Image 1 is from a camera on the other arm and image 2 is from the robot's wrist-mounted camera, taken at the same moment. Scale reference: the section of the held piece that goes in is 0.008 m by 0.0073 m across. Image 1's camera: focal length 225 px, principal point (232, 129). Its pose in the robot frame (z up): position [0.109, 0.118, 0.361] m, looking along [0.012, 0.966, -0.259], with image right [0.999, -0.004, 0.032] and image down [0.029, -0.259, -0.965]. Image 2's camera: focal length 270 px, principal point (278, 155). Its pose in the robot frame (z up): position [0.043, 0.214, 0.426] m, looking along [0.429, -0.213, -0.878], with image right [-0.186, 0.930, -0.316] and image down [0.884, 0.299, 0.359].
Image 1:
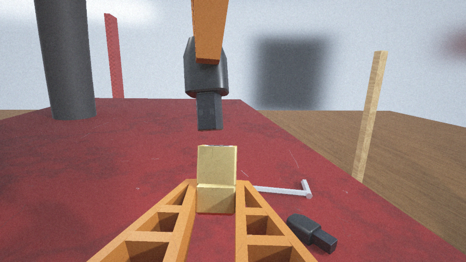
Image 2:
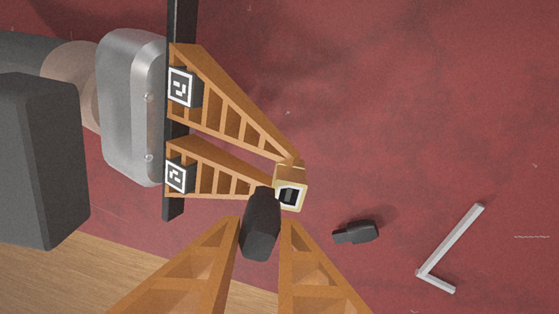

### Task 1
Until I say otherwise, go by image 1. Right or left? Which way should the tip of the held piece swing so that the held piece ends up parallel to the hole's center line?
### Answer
left
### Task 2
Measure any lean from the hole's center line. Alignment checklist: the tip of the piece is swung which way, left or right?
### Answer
right
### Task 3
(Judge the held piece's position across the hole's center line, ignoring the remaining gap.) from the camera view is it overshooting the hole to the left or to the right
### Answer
to the left
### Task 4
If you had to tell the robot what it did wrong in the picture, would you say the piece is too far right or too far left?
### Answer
I'd say it's too far left.
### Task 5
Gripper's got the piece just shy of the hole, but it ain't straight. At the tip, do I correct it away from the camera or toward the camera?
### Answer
Away
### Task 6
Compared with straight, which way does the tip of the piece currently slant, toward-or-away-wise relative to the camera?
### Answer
Toward the camera
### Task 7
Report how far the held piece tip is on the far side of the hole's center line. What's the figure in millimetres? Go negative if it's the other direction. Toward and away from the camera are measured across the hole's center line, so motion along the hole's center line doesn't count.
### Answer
-10.4
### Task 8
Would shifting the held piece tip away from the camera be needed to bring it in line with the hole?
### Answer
yes
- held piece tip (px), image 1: (209, 130)
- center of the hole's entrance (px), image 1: (218, 145)
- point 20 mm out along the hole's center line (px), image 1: (220, 93)
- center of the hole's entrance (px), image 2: (288, 196)
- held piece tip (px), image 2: (263, 194)
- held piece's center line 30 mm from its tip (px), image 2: (258, 245)
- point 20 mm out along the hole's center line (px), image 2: (288, 229)
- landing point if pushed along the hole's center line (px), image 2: (264, 186)
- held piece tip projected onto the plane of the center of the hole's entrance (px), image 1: (209, 146)
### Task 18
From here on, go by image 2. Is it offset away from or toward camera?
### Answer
Toward
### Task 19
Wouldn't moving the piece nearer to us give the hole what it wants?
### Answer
No
